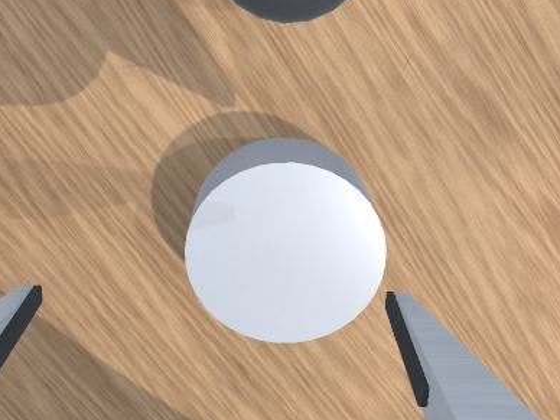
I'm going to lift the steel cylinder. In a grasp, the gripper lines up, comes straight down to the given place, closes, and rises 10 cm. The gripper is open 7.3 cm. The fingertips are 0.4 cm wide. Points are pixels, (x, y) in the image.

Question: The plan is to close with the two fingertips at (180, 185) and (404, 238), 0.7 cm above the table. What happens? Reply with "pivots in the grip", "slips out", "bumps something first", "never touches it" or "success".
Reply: success
